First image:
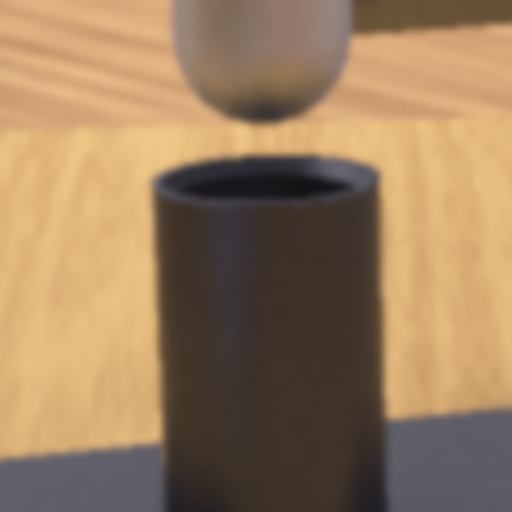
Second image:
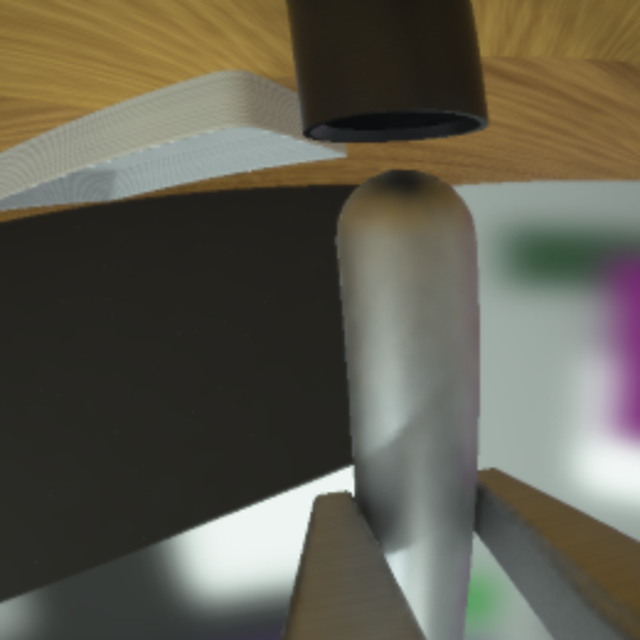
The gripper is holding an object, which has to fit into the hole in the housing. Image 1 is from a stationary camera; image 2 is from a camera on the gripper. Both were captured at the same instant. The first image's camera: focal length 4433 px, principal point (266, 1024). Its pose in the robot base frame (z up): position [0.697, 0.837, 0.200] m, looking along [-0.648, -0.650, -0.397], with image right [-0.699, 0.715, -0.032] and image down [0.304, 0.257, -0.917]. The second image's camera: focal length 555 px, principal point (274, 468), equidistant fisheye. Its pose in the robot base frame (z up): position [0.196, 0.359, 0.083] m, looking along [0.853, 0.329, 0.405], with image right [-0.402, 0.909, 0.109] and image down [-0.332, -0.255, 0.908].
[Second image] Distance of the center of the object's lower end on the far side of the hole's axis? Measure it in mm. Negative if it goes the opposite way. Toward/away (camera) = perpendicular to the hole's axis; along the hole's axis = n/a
-0.1

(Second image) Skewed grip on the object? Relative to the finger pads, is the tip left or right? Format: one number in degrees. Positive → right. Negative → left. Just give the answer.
0

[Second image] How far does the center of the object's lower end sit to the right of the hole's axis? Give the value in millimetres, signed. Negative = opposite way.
0.1
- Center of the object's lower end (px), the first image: (264, 122)
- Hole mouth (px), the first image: (265, 178)
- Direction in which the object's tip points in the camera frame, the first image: [0.03, 0.92, 0.40]
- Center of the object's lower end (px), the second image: (400, 170)
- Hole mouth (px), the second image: (395, 128)
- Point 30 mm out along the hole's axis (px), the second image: (410, 298)
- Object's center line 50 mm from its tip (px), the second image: (415, 445)
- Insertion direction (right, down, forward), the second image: [-0.11, -0.91, -0.40]
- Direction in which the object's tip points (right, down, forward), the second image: [-0.11, -0.91, -0.40]
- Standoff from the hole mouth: 7.6 mm
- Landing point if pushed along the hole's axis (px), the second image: (396, 128)
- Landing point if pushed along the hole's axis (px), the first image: (266, 178)

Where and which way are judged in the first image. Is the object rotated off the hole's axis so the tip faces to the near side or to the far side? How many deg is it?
0°
